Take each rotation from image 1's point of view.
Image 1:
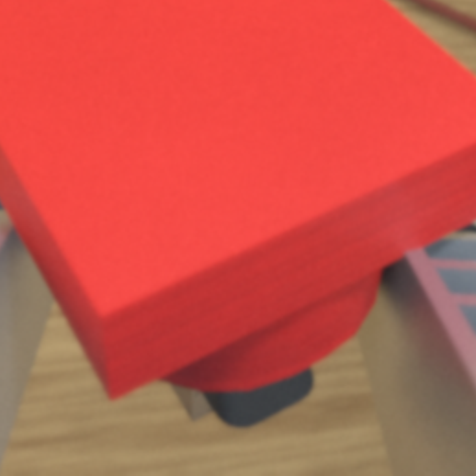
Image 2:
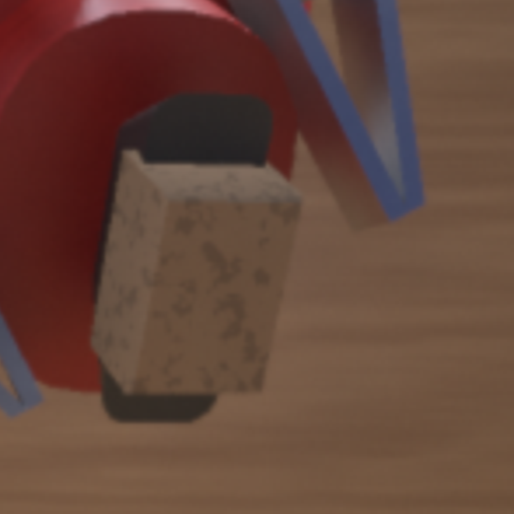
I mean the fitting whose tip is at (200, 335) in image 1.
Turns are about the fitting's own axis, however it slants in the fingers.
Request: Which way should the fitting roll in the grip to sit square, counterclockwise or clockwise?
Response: clockwise
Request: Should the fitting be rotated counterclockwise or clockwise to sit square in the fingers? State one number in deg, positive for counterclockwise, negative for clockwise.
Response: -32
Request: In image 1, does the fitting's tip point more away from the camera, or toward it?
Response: away
